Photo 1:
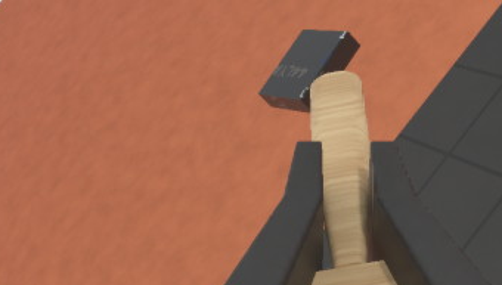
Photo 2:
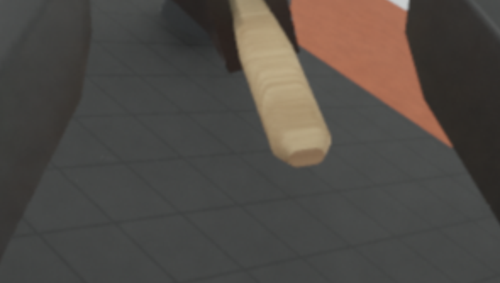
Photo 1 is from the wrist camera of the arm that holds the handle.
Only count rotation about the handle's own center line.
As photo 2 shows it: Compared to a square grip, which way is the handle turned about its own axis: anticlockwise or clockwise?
clockwise
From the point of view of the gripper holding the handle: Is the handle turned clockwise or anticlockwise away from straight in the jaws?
anticlockwise
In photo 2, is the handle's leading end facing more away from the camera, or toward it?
toward
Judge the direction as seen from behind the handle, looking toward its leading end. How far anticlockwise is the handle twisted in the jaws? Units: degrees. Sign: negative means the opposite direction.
12
